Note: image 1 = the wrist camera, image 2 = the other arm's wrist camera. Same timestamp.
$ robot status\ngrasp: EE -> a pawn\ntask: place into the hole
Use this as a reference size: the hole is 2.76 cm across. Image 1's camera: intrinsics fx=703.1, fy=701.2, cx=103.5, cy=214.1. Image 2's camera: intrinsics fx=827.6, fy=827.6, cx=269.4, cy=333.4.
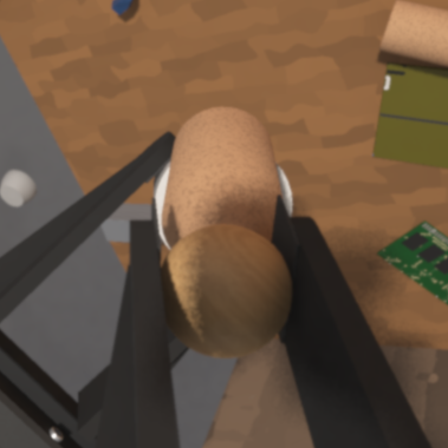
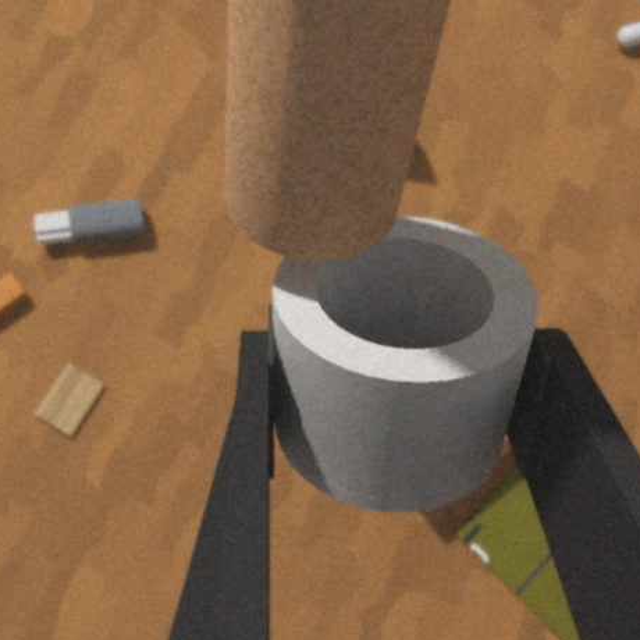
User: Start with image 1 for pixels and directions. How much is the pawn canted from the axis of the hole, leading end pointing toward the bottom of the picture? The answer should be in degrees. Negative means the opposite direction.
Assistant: -10.5

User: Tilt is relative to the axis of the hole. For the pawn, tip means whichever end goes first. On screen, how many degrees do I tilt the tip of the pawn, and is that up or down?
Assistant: 10.5°, down

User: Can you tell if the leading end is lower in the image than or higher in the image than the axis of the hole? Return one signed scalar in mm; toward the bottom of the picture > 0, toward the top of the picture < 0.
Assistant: -17.9

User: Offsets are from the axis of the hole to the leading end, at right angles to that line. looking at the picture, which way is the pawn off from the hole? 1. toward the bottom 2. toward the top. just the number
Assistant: 2

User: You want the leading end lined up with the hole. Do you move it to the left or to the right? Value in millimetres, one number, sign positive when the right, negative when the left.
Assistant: 1.9

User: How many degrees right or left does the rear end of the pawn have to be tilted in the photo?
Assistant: 5.0° right.
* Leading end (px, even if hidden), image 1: (222, 153)
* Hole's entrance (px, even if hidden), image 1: (222, 208)
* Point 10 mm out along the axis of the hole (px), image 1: (226, 216)
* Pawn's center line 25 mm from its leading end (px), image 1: (222, 188)
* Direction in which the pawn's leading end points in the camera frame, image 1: [0.15, -0.42, 0.90]
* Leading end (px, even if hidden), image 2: (311, 199)
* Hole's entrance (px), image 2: (403, 289)
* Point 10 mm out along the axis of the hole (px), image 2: (410, 236)
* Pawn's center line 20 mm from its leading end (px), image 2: (325, 93)
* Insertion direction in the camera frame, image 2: [0.01, 0.75, 0.67]
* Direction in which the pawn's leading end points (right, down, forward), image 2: [-0.06, 0.60, 0.79]
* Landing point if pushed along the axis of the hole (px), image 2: (309, 247)
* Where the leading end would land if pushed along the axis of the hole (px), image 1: (218, 148)

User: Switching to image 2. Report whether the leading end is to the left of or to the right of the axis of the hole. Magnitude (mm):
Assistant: Left, 15.4 mm

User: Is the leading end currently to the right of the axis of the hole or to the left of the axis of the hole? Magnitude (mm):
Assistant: Left, 15.4 mm

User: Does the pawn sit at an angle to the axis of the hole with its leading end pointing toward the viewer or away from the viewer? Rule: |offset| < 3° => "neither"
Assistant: Away

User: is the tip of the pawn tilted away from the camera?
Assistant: yes
